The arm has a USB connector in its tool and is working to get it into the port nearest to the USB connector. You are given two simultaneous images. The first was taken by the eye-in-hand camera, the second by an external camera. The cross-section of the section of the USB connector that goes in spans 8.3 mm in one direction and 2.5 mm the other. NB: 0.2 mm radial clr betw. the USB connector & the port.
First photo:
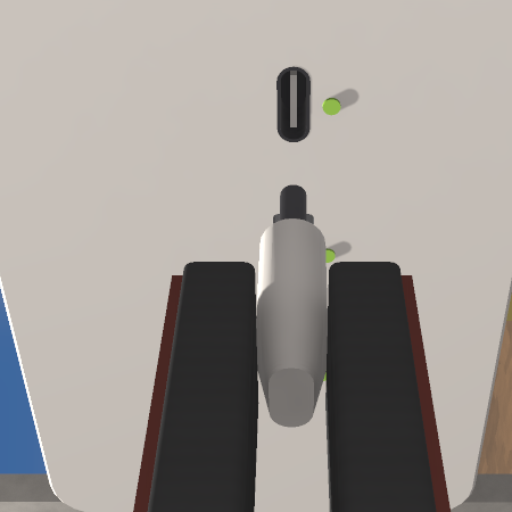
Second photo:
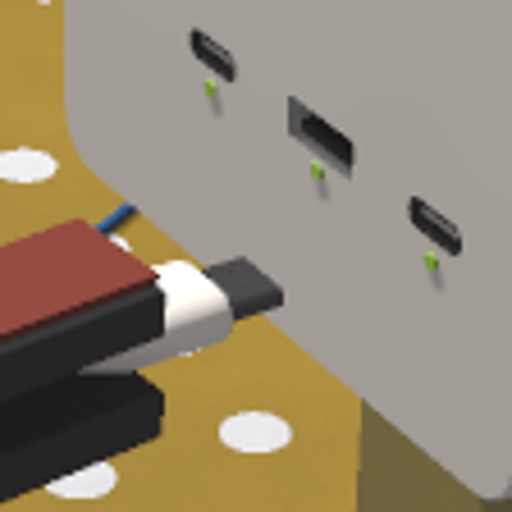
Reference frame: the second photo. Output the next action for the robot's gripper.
It's lined up and straight, so push it straight in.

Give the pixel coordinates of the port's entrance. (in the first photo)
(293, 105)

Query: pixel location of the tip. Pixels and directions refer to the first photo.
(293, 219)

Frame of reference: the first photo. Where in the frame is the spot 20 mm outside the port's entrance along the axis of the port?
(293, 210)

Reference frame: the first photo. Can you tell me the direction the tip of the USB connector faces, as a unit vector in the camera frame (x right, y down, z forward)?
[0.01, -0.68, 0.74]

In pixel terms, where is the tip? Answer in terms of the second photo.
(262, 281)

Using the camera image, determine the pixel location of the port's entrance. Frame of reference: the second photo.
(434, 226)

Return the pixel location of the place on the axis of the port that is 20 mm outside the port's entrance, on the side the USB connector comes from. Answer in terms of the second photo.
(274, 277)

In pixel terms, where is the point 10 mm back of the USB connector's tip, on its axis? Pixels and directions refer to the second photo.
(178, 307)

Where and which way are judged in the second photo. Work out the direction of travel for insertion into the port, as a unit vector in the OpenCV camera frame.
[0.78, -0.28, 0.56]

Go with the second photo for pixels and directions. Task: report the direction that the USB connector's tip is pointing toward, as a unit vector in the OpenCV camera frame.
[0.77, -0.28, 0.57]

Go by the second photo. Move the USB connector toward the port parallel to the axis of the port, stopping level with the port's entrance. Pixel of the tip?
(434, 225)

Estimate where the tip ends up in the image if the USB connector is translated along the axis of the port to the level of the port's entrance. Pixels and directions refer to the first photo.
(293, 105)

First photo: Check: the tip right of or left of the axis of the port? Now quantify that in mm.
0 mm
